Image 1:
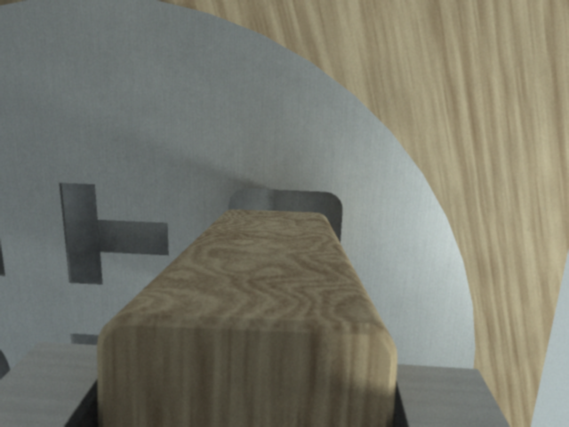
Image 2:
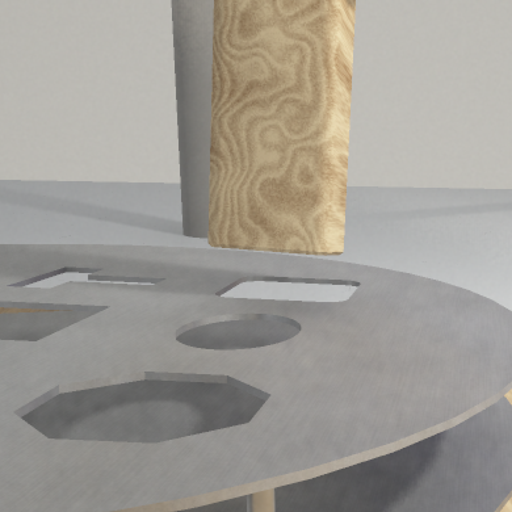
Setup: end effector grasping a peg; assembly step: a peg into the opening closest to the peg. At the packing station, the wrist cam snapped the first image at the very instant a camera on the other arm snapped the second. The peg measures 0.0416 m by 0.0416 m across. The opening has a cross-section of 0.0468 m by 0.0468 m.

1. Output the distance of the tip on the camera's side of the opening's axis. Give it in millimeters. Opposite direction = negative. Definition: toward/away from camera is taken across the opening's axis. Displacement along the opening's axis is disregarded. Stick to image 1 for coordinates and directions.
-3.4

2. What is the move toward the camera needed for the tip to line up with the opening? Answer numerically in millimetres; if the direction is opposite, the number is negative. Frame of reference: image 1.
3.4

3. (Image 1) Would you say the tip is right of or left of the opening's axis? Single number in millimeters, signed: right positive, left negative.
-3.2

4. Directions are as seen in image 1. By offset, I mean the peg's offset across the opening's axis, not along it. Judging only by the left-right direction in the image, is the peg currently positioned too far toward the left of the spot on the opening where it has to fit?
Yes

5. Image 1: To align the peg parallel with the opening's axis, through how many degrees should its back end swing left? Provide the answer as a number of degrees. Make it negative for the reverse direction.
1

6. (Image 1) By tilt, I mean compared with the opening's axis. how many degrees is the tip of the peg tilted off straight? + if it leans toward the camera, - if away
-7°

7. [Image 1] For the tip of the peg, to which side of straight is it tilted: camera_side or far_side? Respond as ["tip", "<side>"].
["tip", "far_side"]

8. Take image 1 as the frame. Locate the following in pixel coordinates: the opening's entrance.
(284, 244)

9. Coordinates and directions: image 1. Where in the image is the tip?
(272, 263)

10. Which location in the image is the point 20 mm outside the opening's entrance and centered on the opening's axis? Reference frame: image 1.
(281, 262)

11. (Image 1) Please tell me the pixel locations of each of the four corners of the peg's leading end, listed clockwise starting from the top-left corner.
(223, 211), (325, 215), (320, 313), (221, 309)

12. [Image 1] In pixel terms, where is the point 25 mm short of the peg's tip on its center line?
(270, 282)

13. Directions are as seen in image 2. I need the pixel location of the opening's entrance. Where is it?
(291, 288)

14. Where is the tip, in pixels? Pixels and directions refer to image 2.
(279, 251)

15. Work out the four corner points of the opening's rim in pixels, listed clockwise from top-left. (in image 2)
(209, 296), (245, 275), (363, 280), (345, 303)

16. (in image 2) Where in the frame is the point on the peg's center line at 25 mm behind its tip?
(282, 180)

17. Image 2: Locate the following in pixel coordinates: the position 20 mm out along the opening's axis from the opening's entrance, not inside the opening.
(290, 233)

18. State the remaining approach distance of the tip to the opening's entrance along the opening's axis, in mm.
14.0 mm

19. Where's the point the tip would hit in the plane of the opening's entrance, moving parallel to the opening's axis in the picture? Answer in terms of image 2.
(280, 289)

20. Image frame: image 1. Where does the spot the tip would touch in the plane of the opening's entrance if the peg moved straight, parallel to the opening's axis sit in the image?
(275, 251)
